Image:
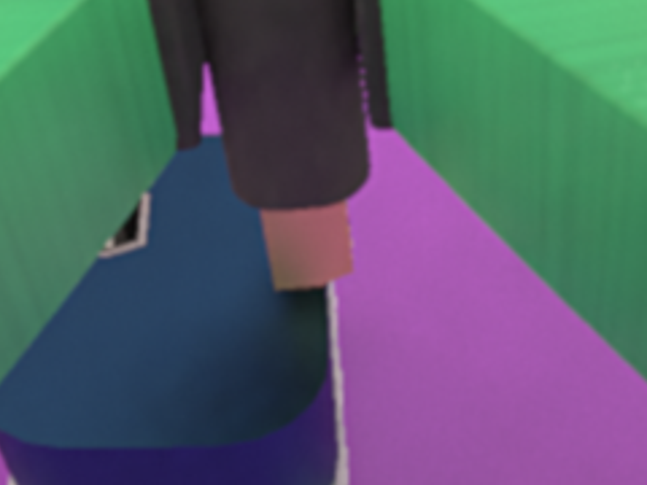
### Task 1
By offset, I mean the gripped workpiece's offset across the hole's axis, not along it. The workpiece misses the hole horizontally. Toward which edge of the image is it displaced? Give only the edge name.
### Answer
right
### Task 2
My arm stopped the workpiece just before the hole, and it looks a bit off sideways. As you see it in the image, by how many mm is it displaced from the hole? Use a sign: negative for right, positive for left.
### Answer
-19.7 mm
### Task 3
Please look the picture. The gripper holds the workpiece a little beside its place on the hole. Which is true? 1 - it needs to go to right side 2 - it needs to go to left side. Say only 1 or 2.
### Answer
2
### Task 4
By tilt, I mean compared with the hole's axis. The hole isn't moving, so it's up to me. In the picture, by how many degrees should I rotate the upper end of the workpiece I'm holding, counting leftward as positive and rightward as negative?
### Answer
-2°
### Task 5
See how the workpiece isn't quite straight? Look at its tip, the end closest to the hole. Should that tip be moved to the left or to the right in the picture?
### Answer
Left
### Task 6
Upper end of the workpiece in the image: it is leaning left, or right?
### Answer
left
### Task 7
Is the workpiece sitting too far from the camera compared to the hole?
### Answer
No
